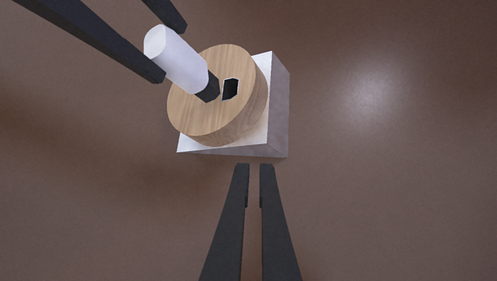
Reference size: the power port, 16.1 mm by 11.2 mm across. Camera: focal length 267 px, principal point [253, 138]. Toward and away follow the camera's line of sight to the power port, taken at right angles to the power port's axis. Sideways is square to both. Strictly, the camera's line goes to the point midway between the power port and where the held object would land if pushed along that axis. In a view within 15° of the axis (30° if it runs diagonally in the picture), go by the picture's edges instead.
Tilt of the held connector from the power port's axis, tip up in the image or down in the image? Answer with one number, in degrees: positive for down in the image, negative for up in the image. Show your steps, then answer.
Tip at [212, 89]
30 mm back along its center line: [180, 63]
If it were straight, that would be at [181, 60]
The difference has a component of 2.3 px down in the image
At about 1.86 px/mm, that's 2.3 / 1.86 = 1.2 mm
Its tail end leans asin(1.2 / 30) = 2° that way, so its tip points up in the image
Answer: -2
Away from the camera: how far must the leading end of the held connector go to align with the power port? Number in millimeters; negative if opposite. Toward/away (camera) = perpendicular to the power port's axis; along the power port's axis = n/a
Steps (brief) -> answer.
Tip at [212, 89], power port at [230, 88]
Gap along the axis ≈ 8.8 mm
Pushed straight in, it lands at [219, 96]
Its miss has a component of 1.8 px away from the camera
Scale that way ≈ 1.09 px/mm
Offset = 1.8 / 1.09 = 1.7 mm
Answer: -1.7
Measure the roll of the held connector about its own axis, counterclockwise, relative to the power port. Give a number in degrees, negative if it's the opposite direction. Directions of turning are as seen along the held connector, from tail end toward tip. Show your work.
Across its tip, its midline runs from [205, 93] to [219, 86]
Matched to the power port, that would run from [205, 91] to [219, 88]
So it's rolled about 13° counterclockwise
Answer: +13
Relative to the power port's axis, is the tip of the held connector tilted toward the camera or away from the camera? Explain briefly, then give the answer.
Tip at [212, 89]
30 mm back along its center line: [180, 63]
If it were straight, that would be at [181, 60]
The difference has a component of 1.3 px toward the camera
At about 1.13 px/mm, that's 1.3 / 1.13 = 1.2 mm
Its tail end leans asin(1.2 / 30) = 2° that way, so its tip points away from the camera
Answer: Away
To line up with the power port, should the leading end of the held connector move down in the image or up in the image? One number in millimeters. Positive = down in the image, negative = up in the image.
-8.6
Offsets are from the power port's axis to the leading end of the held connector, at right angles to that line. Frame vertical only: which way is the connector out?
Toward the bottom
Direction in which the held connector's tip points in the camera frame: [0.44, 0.31, 0.84]
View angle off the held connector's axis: 46°
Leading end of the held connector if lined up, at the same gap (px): [223, 81]
